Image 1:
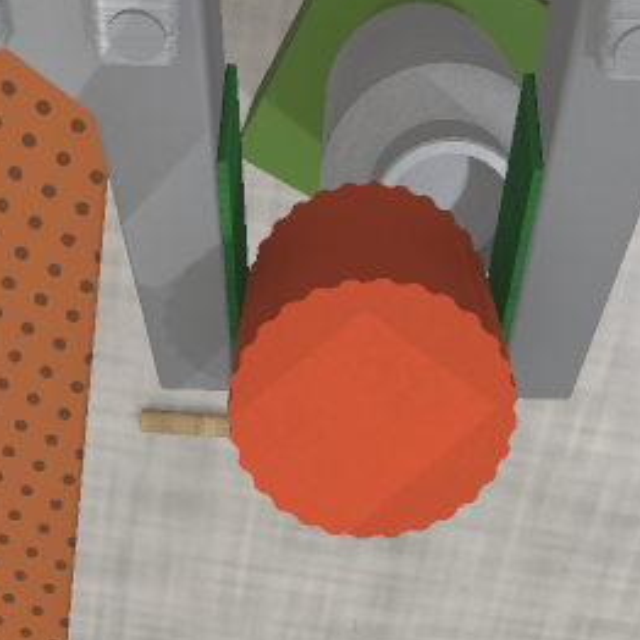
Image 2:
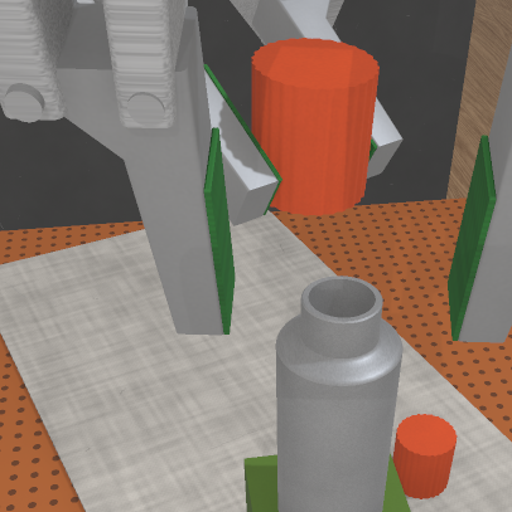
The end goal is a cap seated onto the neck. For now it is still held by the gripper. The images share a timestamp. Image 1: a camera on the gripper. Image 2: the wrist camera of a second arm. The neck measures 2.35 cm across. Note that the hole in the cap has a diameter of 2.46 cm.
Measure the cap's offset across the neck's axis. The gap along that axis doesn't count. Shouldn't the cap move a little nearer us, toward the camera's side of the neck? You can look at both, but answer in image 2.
No
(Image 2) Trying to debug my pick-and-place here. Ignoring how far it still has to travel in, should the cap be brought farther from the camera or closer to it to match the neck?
Farther
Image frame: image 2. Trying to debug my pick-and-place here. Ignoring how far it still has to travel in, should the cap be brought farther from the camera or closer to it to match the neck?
Farther
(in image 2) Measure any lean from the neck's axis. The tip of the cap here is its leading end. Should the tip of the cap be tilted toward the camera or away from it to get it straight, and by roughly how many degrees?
Toward the camera, 2°
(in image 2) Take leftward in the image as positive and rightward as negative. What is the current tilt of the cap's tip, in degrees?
2°
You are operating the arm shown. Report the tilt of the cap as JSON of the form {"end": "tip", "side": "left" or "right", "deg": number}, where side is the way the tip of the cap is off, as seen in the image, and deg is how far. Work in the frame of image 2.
{"end": "tip", "side": "left", "deg": 2}
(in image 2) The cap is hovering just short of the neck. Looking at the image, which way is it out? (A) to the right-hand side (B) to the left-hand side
B
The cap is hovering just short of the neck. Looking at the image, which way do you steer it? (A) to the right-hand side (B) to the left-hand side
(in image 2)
A
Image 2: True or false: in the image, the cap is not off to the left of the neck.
False
